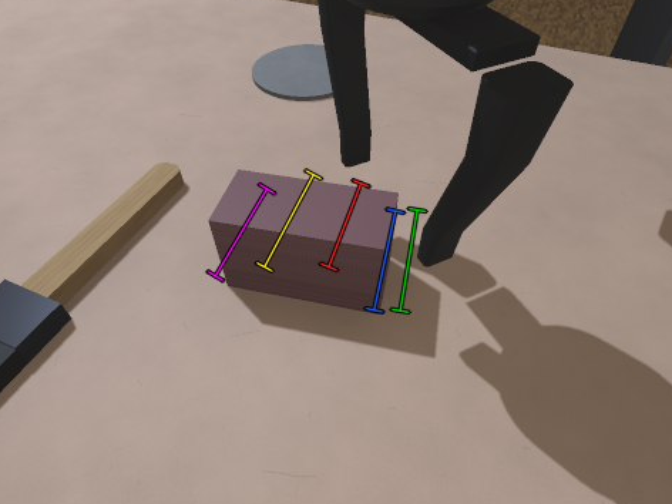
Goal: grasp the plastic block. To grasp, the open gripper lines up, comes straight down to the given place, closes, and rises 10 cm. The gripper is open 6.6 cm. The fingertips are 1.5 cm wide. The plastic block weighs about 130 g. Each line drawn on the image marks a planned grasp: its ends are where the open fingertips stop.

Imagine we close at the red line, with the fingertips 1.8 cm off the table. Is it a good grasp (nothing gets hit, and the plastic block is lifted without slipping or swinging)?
No
